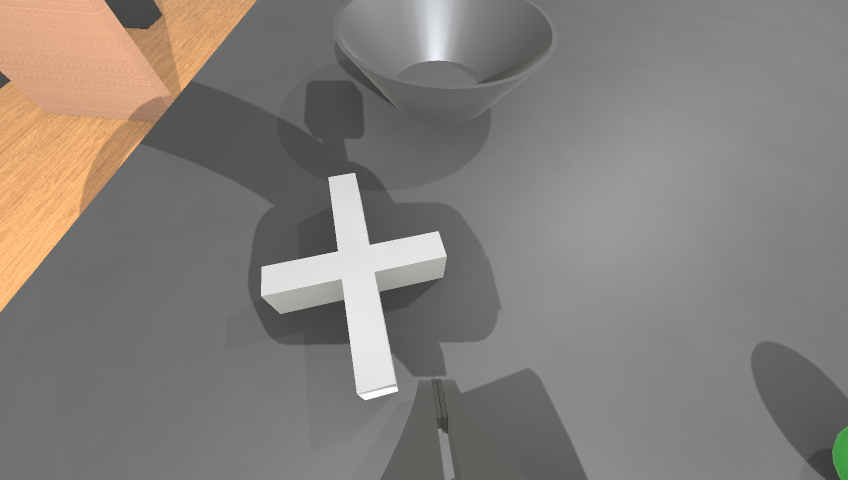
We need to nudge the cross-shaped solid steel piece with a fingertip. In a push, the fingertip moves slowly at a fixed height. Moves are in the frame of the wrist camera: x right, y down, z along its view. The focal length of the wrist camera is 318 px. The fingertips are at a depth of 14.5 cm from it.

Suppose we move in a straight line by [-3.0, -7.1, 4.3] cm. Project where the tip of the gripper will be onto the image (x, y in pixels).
[383, 233]

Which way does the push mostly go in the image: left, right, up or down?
up

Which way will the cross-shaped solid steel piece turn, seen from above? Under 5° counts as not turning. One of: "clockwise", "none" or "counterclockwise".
counterclockwise

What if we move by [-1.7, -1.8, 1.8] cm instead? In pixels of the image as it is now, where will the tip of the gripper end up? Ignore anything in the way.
[402, 335]

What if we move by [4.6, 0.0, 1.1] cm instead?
[530, 376]
